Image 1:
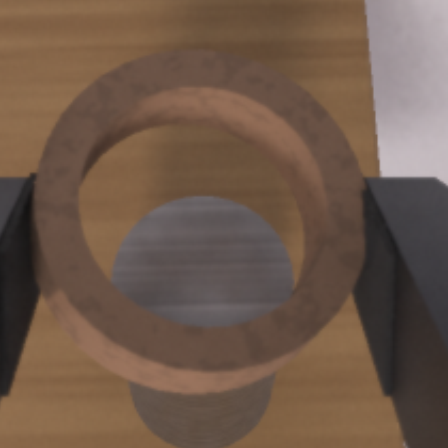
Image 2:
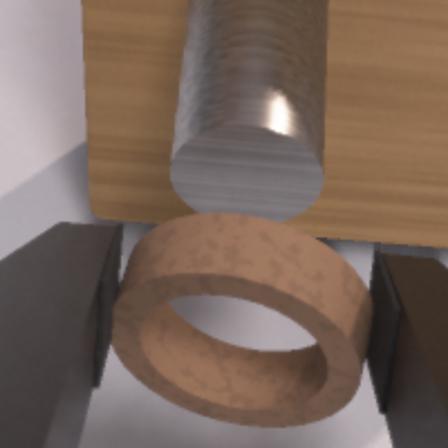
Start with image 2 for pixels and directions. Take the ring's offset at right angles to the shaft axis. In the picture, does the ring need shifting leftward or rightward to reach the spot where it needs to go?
It needs shifting leftward.
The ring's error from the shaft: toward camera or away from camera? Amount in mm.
Toward camera, 1 mm.
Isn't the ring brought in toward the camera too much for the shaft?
Yes
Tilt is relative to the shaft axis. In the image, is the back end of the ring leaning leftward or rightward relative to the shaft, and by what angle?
Leftward, 9°
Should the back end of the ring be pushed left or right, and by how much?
Right, 9°
